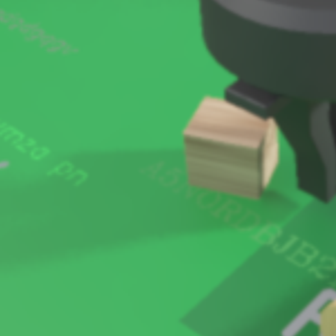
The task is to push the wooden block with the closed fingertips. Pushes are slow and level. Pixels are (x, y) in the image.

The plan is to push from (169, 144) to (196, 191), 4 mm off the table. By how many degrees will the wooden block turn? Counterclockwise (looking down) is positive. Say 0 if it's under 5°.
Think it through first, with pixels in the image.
In the image, it goes mostly down.
The center of mass is at (232, 148). Projected to the push's height, it's at (233, 165).
The push's line passes left of the center of mass.
Pushing down, left of the center of mass, turns it counterclockwise.
Answer: 33
